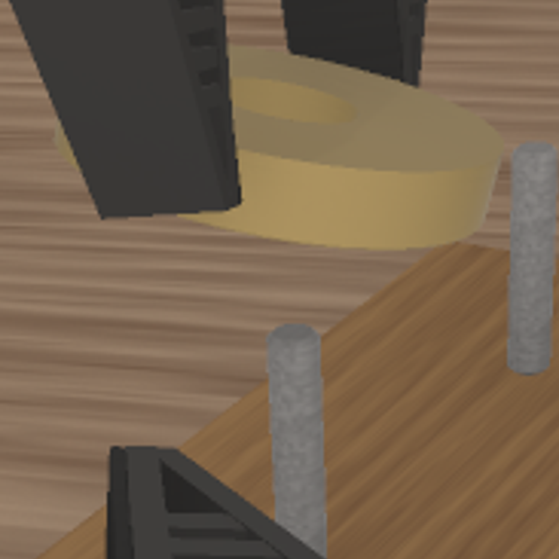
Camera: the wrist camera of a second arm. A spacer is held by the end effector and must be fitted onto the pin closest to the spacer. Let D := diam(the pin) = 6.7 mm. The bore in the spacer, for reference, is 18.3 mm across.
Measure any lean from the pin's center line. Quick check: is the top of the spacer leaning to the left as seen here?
No.

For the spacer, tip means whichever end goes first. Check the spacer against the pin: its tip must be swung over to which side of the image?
Right

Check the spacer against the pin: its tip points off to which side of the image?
Left

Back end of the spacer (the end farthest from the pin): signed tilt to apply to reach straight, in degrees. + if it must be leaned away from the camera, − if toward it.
-5°

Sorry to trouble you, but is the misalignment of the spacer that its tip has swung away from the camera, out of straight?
No

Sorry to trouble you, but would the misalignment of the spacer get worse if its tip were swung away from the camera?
No

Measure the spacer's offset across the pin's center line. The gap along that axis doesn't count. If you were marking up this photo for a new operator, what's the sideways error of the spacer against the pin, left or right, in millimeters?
Left, 2.2 mm
